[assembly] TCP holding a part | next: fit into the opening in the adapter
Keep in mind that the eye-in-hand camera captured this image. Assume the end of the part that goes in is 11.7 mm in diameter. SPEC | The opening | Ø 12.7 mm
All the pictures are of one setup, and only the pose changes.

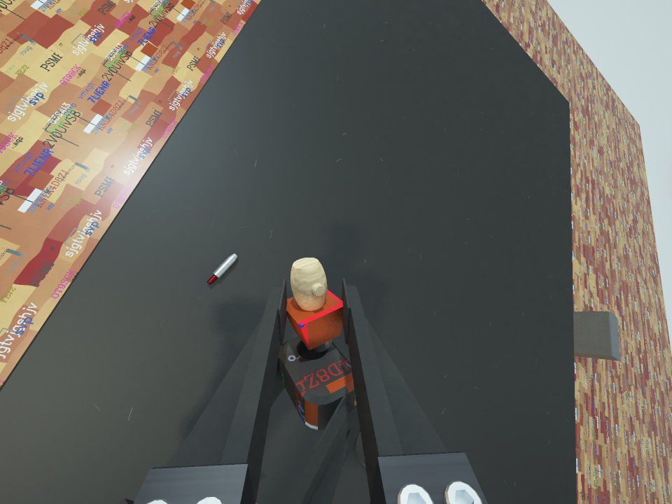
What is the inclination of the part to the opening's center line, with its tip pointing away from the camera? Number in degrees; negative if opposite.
-2.3

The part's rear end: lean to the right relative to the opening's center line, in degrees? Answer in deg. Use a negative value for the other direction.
-8.0

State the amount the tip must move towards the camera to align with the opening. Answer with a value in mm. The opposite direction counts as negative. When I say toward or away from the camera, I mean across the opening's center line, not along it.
0.7

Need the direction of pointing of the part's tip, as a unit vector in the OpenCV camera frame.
[0.11, 0.91, 0.39]

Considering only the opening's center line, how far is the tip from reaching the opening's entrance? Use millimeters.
1.7 mm

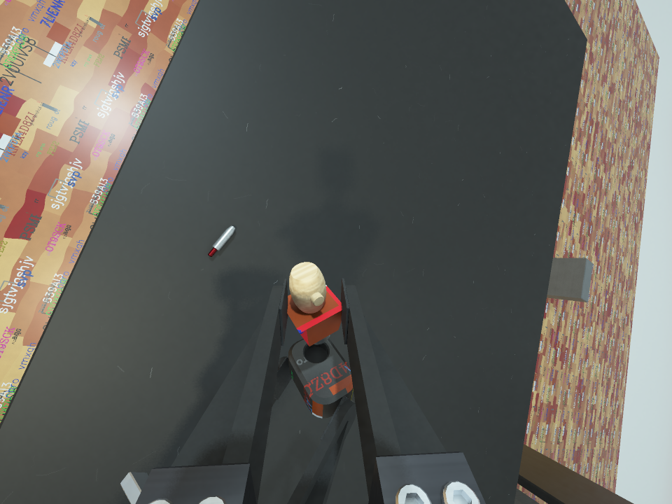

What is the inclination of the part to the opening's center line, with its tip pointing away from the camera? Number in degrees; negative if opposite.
1.3

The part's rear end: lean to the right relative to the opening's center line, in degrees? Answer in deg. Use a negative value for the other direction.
-8.5

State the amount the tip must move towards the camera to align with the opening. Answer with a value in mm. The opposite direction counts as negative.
-4.9

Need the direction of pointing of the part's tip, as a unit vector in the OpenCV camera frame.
[0.09, 0.78, 0.62]

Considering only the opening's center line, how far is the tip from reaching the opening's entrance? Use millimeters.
20.8 mm

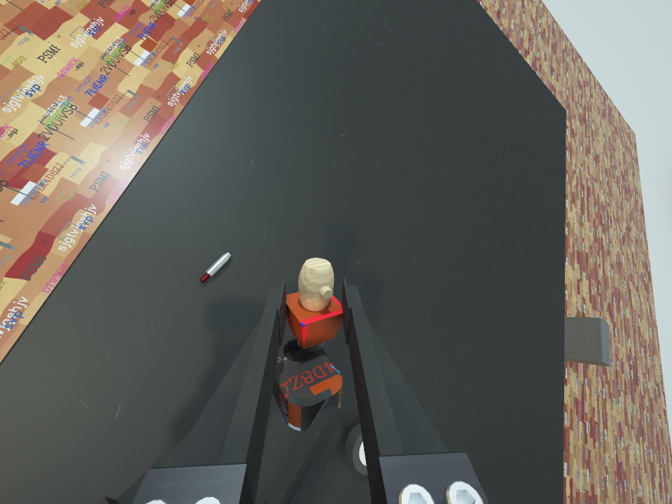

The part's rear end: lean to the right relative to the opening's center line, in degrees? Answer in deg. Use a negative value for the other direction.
2.8

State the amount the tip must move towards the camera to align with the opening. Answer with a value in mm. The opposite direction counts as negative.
0.8

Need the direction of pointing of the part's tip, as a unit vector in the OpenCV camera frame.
[-0.11, 0.90, 0.42]

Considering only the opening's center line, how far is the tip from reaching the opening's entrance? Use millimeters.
3.1 mm

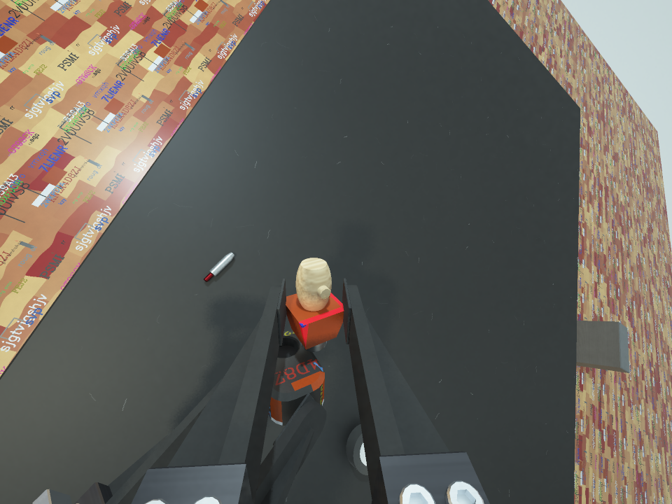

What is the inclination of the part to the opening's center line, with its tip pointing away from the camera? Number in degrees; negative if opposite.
0.0

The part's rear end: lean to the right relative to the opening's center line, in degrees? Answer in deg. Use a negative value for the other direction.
-0.8

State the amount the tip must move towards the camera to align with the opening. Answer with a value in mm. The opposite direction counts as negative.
-3.5

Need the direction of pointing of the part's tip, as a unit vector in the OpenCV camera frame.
[-0.04, 0.91, 0.42]

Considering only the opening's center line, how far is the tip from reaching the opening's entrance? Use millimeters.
4.6 mm

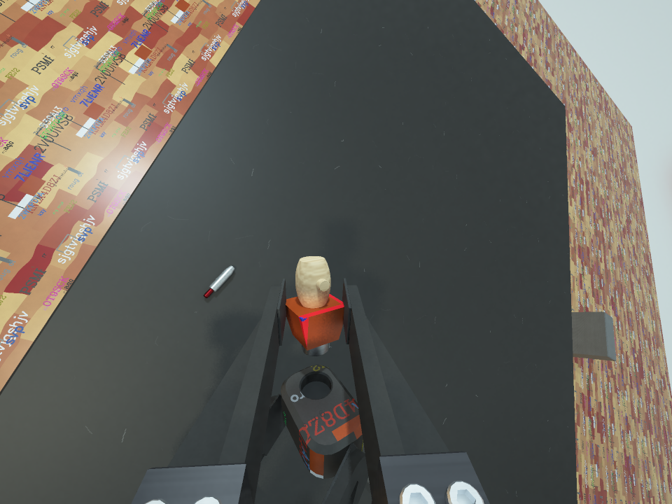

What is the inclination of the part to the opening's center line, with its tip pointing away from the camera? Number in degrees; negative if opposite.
-11.6

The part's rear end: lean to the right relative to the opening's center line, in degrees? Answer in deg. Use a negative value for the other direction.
-2.3

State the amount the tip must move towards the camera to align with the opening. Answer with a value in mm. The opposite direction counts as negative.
8.9

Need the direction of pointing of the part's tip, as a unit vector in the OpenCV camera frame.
[0.02, 0.97, 0.23]

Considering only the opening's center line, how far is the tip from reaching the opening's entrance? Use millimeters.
11.1 mm
